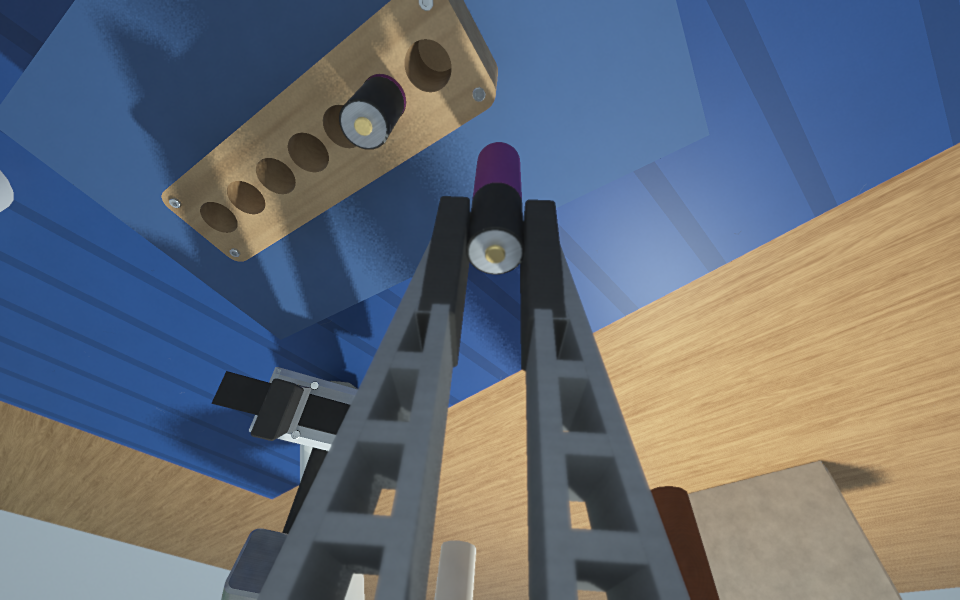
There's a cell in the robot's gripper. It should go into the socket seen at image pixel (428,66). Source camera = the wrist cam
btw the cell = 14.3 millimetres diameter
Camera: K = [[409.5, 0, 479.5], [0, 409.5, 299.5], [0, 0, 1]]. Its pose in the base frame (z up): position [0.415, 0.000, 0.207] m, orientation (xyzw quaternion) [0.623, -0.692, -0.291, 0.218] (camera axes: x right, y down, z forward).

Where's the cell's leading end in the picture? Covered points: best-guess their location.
[498, 162]
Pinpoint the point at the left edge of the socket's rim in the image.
[404, 58]
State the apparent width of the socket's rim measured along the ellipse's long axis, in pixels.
54 px
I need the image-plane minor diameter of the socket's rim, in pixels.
46 px
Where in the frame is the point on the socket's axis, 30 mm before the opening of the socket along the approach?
[410, 96]
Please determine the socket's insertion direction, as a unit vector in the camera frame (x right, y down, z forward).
[0.06, -0.68, 0.73]
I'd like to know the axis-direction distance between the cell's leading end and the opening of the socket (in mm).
10.7 mm
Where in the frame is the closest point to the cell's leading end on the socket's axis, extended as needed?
[422, 76]
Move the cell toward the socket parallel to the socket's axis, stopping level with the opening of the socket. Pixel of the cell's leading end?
[499, 149]
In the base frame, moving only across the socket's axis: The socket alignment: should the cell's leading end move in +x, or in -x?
+x
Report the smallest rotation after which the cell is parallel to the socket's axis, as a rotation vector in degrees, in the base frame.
[-1, 1, 0]
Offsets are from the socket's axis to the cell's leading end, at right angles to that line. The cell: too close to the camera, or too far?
Too far
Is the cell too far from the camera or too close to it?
Too far from the camera, by 18.1 mm.
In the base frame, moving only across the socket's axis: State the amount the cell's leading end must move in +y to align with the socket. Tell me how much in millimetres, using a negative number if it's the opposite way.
19.6
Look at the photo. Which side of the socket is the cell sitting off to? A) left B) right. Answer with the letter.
B
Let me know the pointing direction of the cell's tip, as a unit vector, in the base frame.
[0.01, 0.01, -1.00]
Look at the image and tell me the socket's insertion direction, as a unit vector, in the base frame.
[0.00, 0.00, -1.00]
